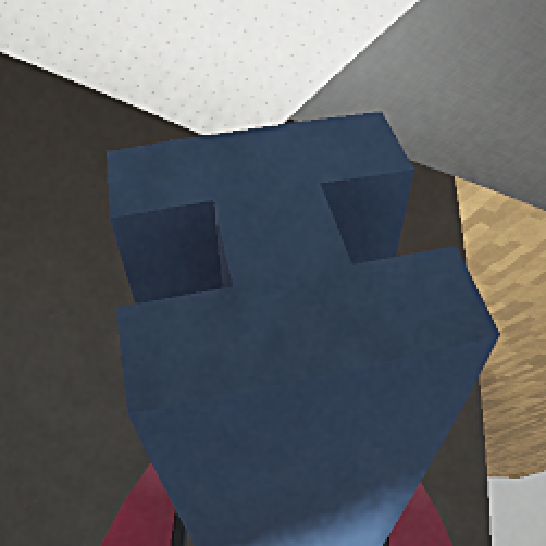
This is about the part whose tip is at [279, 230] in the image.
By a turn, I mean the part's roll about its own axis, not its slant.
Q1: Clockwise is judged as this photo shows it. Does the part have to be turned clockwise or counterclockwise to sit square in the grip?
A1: clockwise
